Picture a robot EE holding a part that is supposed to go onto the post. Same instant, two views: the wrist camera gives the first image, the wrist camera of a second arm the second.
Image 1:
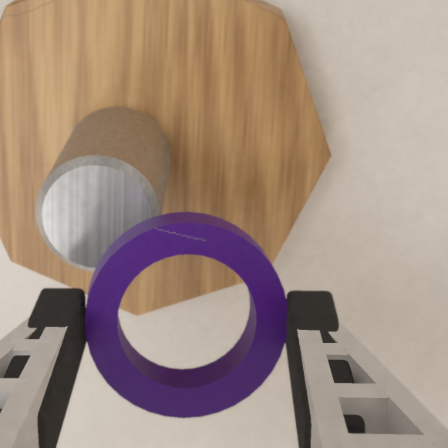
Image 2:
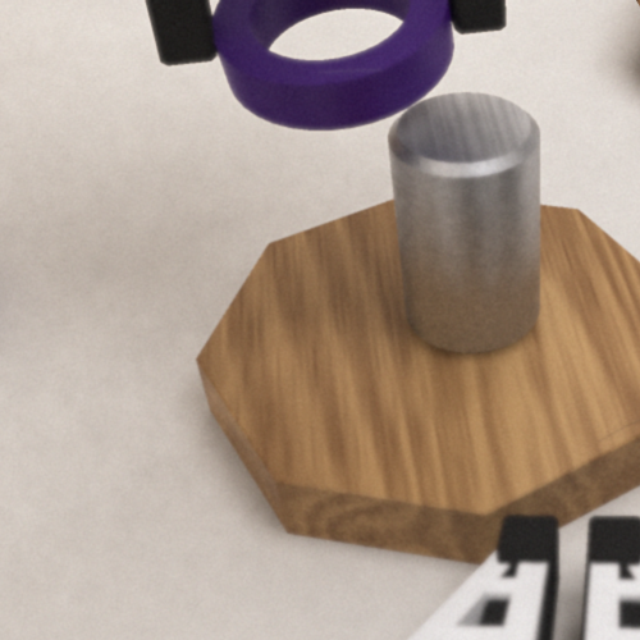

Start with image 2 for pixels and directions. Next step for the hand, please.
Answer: Swing the part's tail end 5° right and 9° away from the camera, pivoting on its leading end. Move the part 14.2 mm right and 10.4 mm towards the camera. Then slide it straight on.
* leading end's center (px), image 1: [184, 305]
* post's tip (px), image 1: [96, 217]
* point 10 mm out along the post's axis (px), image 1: [87, 244]
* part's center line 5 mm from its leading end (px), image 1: [186, 317]
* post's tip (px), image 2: [463, 126]
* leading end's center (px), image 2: [341, 56]
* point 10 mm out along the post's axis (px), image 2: [460, 51]
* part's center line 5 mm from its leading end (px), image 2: [333, 22]
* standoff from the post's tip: 4.9 mm
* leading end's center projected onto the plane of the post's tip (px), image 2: [346, 90]
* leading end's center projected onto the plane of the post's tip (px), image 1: [185, 291]
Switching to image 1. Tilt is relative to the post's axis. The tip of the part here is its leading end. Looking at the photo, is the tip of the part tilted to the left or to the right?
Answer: To the left.
